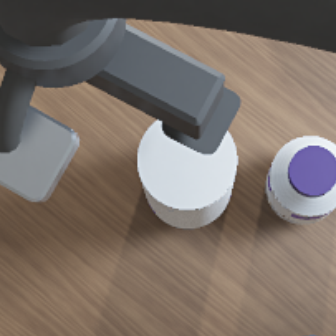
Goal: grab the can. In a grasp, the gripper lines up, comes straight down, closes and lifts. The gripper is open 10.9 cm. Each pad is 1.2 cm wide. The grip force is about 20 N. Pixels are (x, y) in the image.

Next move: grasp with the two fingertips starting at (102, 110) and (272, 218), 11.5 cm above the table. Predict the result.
It's held firmly, and lifts cleanly.
